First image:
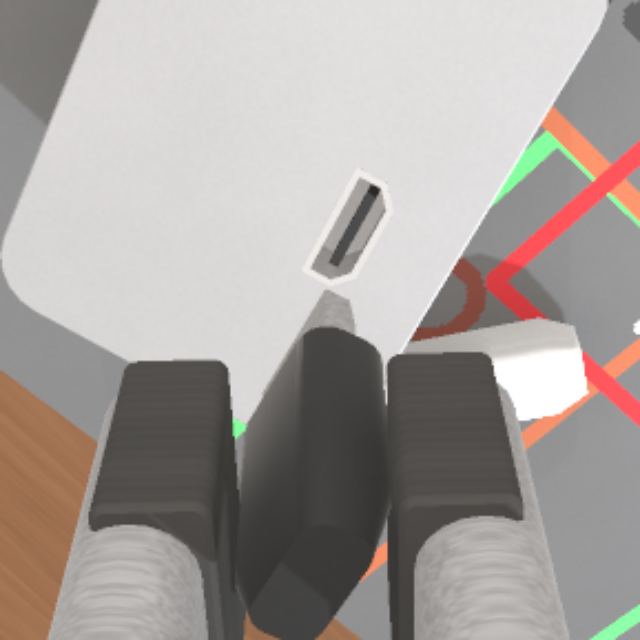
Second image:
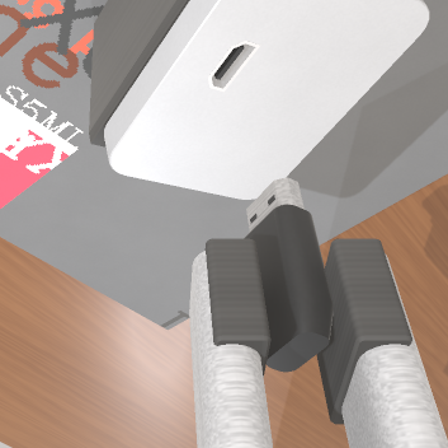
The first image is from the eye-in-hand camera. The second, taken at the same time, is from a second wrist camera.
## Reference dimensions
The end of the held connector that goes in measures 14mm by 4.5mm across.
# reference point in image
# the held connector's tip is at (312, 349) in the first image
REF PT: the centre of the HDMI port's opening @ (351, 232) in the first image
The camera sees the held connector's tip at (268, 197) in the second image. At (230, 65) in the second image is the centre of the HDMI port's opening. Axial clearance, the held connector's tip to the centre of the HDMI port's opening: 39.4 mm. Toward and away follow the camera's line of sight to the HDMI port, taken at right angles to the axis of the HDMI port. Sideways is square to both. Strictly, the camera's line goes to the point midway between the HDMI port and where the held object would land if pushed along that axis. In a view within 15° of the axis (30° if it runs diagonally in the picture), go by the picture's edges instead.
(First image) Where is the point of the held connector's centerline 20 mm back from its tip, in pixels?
(311, 465)

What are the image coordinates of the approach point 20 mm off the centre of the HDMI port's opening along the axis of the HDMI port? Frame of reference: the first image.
(324, 289)

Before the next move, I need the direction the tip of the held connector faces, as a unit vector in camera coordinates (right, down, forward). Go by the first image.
[0.01, -0.52, 0.85]

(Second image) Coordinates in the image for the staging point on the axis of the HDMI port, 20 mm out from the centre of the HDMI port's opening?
(253, 125)

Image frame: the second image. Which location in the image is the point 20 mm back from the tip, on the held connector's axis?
(283, 276)

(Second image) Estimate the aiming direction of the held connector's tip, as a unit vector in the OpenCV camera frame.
[0.00, -0.63, 0.77]

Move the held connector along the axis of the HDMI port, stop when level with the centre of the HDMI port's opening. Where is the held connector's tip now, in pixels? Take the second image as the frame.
(221, 70)

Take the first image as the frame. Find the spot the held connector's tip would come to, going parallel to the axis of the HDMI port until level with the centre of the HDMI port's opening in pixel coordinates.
(369, 224)

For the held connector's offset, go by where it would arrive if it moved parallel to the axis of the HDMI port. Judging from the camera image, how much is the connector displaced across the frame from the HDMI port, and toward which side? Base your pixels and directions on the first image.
2 mm toward the right

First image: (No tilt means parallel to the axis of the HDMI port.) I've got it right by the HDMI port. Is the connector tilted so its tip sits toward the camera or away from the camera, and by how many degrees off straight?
Tip toward the camera, 2°

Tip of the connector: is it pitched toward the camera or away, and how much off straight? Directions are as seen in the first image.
Toward, 2°

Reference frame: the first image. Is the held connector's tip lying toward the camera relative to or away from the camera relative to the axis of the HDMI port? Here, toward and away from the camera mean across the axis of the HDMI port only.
toward

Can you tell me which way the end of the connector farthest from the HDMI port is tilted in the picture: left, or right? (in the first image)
Right

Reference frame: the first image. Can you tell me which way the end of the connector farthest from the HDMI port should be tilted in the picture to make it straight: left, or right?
Left
